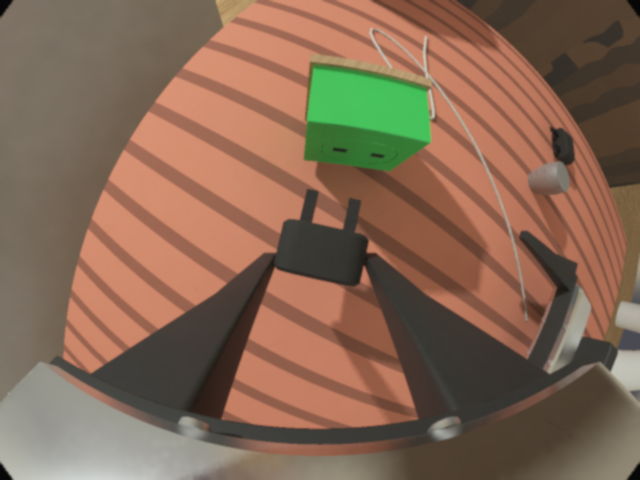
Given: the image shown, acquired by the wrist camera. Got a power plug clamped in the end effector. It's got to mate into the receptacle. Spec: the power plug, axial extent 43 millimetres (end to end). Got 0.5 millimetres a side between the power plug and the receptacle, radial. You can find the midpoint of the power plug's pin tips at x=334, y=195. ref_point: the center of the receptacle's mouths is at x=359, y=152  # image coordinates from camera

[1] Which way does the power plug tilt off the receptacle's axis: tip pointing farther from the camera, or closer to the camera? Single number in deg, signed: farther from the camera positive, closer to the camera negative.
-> +5
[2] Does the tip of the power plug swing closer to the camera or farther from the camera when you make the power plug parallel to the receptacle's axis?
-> Closer
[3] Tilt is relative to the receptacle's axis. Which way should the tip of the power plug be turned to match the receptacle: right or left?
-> Left
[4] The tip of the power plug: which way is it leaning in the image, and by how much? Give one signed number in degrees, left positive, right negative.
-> -7°
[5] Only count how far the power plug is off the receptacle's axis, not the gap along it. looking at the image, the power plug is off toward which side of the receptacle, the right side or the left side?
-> the left side
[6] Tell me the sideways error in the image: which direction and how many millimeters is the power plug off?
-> Left, 11.9 mm
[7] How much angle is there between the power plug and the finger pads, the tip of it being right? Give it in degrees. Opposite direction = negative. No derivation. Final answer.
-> +13
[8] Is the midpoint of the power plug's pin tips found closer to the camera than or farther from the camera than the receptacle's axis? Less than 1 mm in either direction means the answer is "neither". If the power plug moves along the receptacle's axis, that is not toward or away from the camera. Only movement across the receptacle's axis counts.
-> Closer
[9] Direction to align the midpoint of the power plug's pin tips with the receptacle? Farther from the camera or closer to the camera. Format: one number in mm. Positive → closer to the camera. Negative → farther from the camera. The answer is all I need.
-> -8.1
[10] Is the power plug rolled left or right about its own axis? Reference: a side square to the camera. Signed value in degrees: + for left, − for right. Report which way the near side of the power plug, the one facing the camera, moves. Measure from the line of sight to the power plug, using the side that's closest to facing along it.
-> 0
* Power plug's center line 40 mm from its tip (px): x=317, y=271
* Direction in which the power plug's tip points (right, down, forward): [0.22, -0.97, 0.07]
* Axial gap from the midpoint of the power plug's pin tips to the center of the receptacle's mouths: 27.3 mm
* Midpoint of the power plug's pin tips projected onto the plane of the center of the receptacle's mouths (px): x=337, y=145
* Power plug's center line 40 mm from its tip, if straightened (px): x=327, y=272
